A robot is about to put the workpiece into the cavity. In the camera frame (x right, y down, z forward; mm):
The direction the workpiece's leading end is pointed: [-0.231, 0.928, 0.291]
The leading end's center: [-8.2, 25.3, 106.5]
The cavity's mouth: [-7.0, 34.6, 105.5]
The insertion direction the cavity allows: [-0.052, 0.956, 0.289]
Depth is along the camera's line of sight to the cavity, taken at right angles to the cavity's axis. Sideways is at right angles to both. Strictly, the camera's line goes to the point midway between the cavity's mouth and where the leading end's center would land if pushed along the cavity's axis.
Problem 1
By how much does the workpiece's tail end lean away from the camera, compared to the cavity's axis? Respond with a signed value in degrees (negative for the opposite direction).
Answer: -1

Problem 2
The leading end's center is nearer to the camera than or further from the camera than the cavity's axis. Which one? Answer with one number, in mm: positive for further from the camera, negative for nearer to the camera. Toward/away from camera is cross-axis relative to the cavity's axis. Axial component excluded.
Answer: 3.7

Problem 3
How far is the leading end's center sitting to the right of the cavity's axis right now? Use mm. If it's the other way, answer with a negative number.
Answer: -1.5

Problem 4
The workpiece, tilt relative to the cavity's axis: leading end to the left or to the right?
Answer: Left
